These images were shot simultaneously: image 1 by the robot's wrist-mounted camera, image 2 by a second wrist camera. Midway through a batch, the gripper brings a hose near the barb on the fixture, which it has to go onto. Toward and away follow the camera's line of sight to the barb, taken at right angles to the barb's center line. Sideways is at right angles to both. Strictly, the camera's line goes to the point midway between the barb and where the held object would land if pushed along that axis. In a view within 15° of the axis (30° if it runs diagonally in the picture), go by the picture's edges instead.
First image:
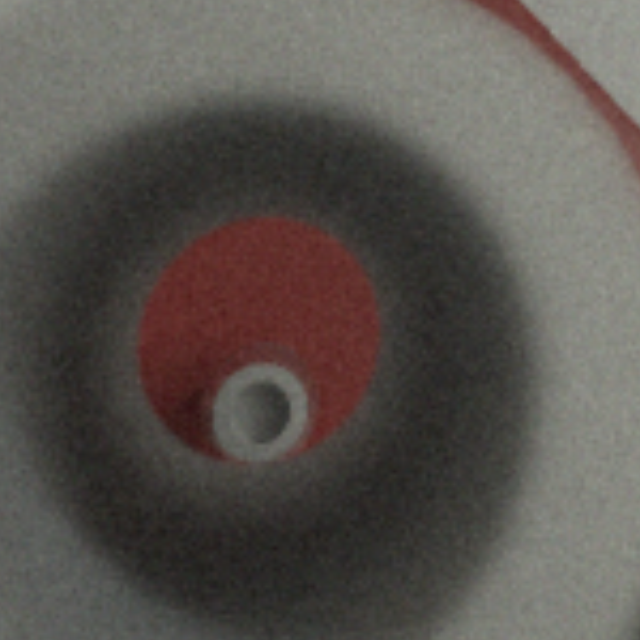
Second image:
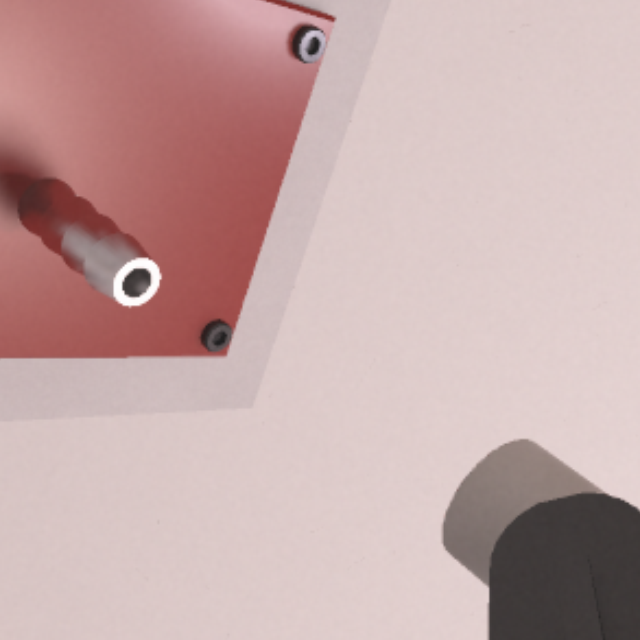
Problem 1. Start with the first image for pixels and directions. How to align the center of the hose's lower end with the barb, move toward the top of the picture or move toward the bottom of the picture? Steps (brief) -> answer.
Leading end at [260, 338], barb at [260, 412]
Gap along the axis ≈ 65.5 mm
Pushed straight on, it lands at [265, 319]
Its miss has a component of 93.3 px toward the top of the picture
Scale that way ≈ 12.84 px/mm
Offset = 93.3 / 12.84 = 7.3 mm
Answer: Down
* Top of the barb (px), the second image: [137, 282]
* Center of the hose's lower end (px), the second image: [491, 497]
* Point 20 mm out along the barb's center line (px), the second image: [213, 347]
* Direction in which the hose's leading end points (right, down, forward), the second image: [-0.65, -0.50, 0.58]
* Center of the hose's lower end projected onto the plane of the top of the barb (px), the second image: [175, 251]
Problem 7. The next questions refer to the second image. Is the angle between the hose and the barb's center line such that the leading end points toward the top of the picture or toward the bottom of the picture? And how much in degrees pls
0°
